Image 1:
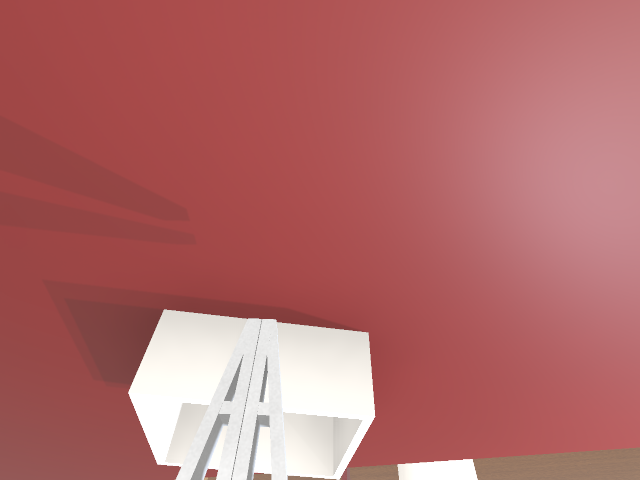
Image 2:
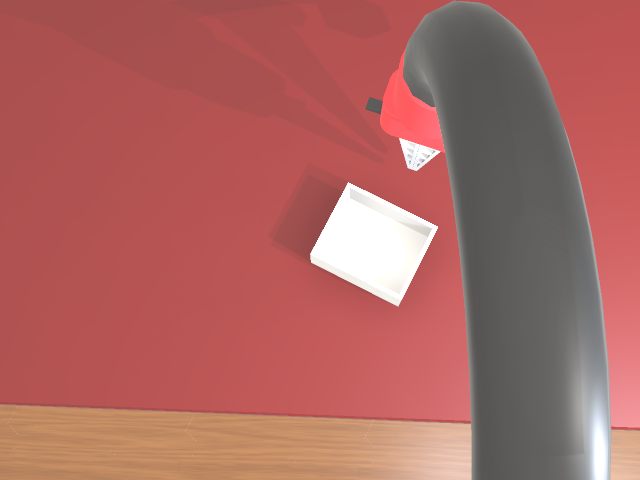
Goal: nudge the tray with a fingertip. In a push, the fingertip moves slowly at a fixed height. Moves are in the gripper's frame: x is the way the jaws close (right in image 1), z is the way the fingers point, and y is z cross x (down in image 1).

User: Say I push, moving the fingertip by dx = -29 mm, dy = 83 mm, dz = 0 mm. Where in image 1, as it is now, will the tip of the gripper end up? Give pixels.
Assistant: (219, 427)

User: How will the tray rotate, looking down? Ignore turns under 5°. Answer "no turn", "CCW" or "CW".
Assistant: CCW

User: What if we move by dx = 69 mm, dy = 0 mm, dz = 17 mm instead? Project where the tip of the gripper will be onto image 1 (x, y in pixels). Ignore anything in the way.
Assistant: (464, 289)

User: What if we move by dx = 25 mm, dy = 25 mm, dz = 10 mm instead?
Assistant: (336, 344)

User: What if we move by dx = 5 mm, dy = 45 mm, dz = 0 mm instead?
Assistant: (286, 390)

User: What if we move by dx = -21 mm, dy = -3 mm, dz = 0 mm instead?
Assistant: (197, 315)

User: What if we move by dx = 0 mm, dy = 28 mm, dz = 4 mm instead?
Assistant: (271, 358)

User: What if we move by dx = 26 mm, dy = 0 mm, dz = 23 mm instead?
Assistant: (342, 274)

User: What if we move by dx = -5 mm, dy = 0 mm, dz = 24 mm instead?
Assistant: (258, 270)
